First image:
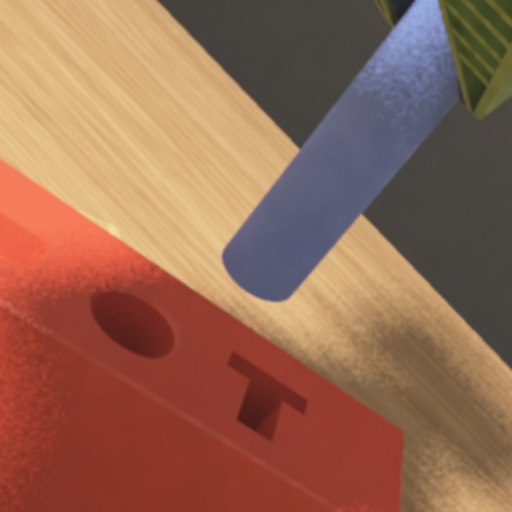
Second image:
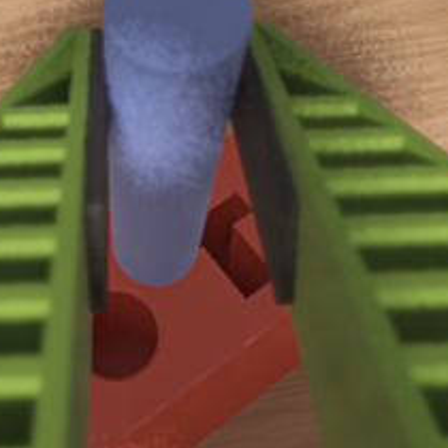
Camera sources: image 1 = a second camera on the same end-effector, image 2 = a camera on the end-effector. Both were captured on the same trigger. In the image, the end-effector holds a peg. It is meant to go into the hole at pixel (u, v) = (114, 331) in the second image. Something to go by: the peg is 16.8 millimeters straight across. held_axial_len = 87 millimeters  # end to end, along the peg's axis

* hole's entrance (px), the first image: (137, 321)
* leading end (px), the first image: (259, 271)
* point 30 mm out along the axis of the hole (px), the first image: (223, 221)
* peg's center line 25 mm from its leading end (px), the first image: (326, 188)
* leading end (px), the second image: (155, 242)
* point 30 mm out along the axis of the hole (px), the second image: (109, 272)
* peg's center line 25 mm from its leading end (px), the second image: (159, 198)
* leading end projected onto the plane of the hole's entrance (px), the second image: (155, 291)
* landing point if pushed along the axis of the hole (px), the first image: (189, 348)
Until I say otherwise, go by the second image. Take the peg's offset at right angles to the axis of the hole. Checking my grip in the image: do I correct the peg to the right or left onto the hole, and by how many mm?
Left, 9.0 mm
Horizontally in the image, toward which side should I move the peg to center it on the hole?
The left.
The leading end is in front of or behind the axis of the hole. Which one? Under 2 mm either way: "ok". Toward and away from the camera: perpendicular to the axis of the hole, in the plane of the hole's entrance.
behind
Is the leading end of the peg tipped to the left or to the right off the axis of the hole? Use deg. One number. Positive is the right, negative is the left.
-1
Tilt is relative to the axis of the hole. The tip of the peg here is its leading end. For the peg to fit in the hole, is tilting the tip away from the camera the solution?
No
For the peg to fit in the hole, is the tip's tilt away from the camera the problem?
Yes
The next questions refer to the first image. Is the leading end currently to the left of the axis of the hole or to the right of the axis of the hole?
right
